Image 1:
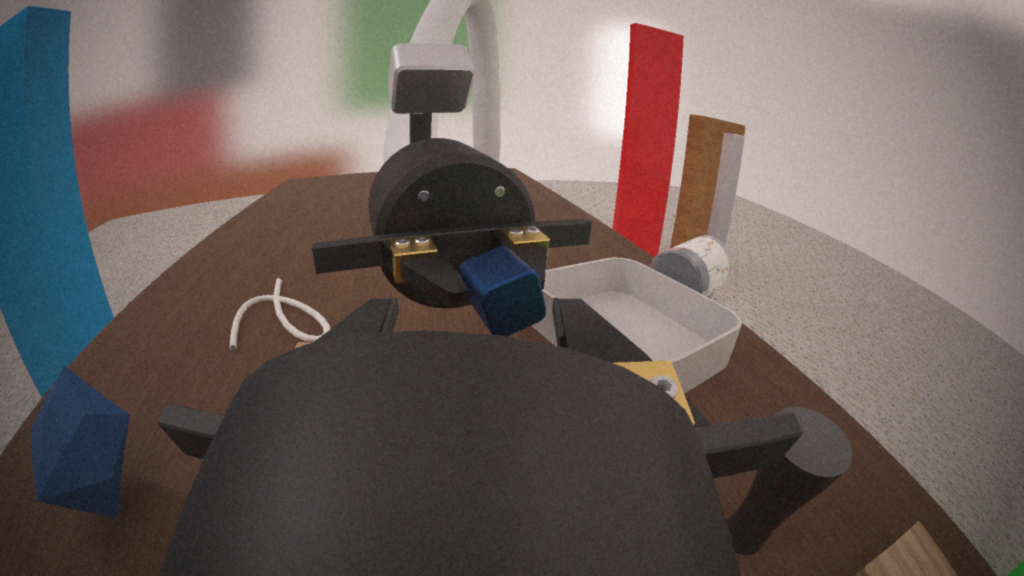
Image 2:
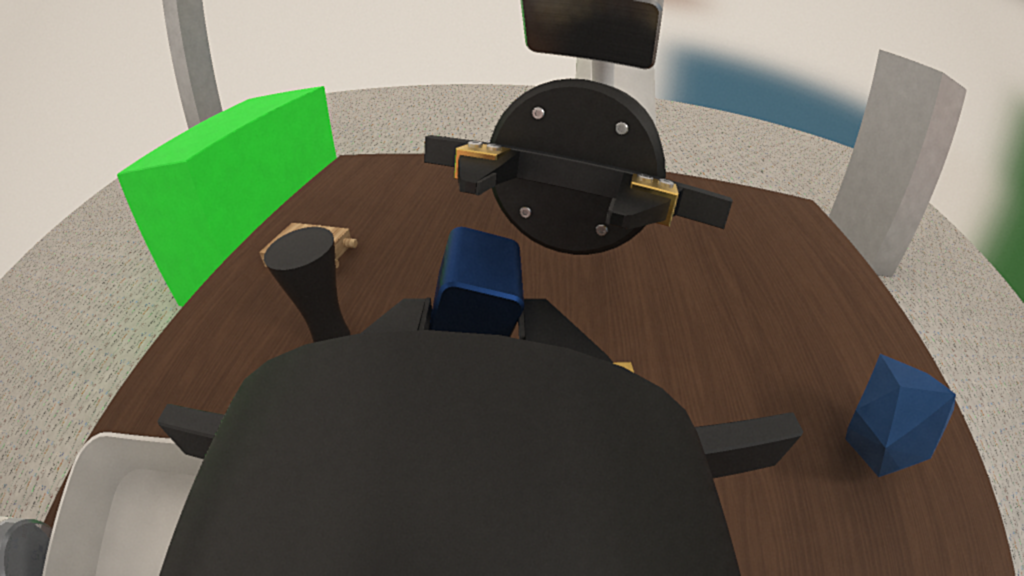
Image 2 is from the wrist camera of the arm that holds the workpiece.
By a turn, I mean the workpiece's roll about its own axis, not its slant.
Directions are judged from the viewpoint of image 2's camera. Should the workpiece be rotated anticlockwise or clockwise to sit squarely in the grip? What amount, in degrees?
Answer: anticlockwise, 18°
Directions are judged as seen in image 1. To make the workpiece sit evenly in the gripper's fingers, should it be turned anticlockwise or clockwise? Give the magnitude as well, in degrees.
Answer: clockwise, 18°
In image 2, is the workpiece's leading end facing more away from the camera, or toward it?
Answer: away
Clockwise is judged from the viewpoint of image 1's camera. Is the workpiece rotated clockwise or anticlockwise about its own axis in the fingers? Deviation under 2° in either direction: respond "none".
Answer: anticlockwise
